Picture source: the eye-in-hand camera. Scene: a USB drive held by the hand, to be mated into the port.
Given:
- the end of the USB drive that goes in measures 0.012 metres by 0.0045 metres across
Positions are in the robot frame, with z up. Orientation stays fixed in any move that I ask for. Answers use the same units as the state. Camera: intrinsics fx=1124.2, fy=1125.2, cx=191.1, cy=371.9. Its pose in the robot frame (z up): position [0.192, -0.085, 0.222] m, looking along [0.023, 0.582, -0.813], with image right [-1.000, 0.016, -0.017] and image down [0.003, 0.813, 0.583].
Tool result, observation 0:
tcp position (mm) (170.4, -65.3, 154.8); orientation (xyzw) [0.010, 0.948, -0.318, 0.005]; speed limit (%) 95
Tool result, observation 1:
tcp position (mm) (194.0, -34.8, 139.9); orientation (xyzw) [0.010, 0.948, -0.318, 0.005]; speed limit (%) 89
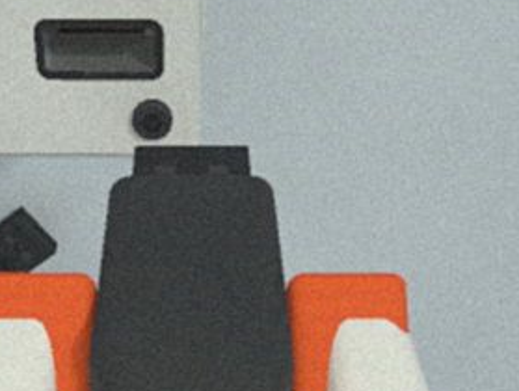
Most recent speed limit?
89%
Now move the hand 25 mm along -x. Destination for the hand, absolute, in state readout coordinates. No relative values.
(169.0, -34.8, 139.9)
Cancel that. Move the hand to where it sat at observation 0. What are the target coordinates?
(170.4, -65.3, 154.8)
